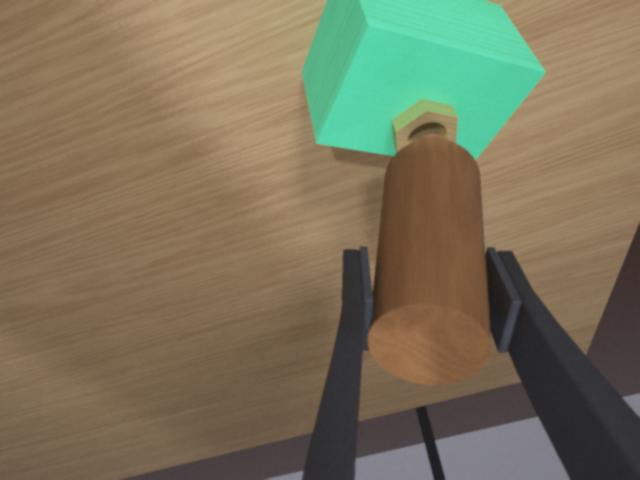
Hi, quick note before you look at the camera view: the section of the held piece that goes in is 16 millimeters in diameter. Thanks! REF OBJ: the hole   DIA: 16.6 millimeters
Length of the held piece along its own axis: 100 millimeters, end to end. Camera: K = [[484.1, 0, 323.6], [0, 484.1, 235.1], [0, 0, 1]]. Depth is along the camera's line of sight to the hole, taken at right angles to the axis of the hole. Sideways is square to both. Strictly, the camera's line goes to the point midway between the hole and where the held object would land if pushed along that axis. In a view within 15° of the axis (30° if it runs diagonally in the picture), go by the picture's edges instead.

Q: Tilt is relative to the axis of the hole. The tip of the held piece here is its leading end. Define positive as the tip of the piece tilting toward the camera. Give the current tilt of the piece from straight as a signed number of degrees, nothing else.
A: -23
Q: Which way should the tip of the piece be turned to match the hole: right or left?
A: Left
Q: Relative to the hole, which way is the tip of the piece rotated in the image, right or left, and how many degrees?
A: Right, 10 degrees
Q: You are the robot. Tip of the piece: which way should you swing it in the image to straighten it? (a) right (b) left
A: b
